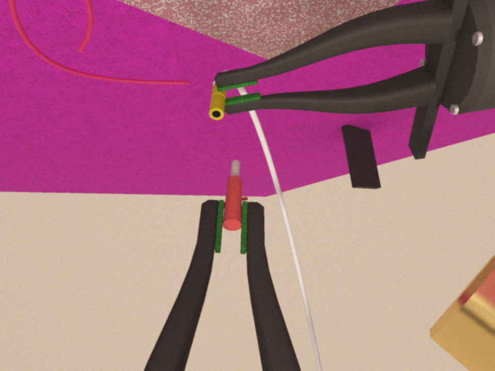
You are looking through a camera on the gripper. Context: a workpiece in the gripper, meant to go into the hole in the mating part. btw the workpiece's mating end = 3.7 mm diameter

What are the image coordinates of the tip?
(235, 162)
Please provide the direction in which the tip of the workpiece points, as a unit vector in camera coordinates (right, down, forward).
[0.02, -0.73, 0.68]
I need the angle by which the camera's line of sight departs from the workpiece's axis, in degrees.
43
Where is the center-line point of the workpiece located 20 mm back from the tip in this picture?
(233, 198)
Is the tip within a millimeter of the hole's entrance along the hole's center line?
no
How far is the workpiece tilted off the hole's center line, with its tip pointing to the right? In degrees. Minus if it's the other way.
0
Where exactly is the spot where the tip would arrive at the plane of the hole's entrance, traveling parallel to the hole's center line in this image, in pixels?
(238, 118)
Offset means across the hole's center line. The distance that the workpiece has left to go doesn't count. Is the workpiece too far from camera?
Yes
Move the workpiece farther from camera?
No
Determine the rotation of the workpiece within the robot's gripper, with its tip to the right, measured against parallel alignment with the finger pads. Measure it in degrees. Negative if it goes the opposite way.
0
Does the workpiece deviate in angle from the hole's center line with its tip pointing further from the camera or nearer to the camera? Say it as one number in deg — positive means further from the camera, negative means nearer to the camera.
3
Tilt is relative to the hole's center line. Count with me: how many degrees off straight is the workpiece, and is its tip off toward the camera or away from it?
3 degrees, away from the camera.
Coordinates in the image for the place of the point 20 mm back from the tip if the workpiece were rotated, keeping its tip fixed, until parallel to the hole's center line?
(233, 199)
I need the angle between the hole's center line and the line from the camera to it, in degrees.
38
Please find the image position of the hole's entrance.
(216, 114)
